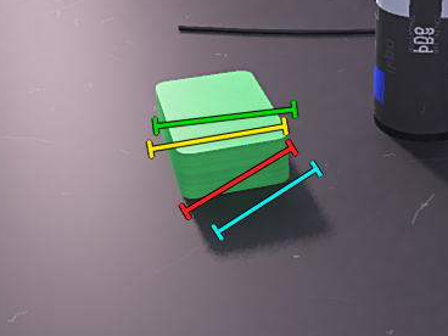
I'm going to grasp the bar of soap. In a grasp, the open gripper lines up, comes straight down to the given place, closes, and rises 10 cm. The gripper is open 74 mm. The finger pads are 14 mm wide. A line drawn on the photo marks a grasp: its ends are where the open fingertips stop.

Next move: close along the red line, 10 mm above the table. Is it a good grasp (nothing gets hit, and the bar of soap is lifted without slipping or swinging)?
No
